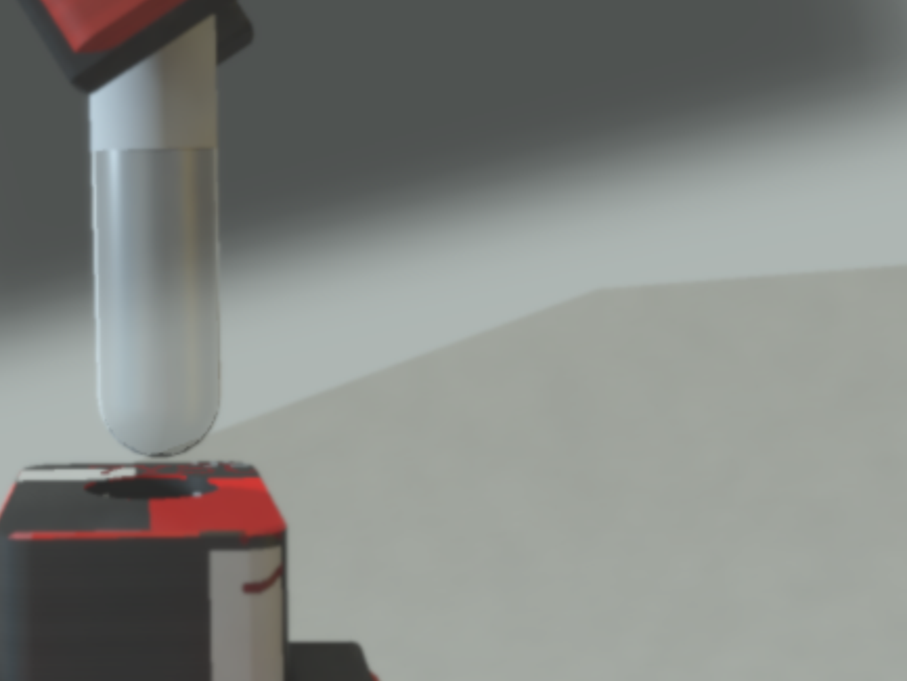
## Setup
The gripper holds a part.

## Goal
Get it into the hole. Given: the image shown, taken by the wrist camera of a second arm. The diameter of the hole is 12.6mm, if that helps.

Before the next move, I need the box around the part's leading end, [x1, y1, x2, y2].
[148, 453, 172, 458]

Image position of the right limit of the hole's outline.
[220, 485]

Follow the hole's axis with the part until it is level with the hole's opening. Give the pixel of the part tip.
[161, 488]

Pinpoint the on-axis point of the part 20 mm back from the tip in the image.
[156, 234]

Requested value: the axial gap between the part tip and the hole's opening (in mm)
3.0

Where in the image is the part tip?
[160, 455]

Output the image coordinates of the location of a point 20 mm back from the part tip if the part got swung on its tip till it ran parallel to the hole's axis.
[156, 234]

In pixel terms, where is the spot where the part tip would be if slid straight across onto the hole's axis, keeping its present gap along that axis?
[151, 453]

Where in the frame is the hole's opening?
[152, 486]

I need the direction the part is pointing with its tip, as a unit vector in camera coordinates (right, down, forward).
[0.02, 1.00, 0.07]

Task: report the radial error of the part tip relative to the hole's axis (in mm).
1.4
